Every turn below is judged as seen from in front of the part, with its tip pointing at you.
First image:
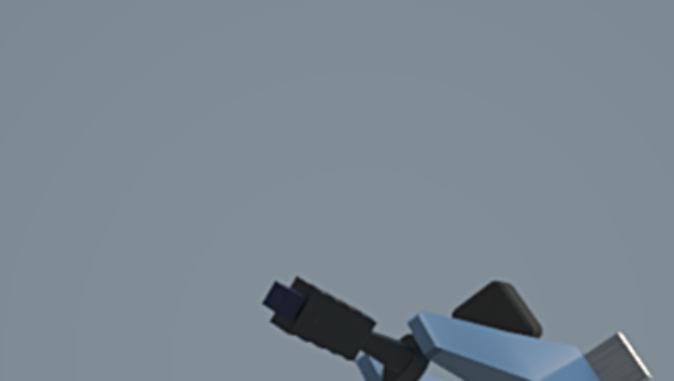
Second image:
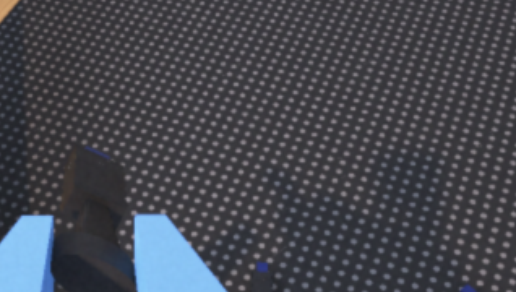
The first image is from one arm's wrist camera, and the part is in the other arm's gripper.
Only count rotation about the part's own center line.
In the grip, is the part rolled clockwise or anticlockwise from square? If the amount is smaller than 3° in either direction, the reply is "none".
Anticlockwise
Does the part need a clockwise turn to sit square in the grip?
Yes
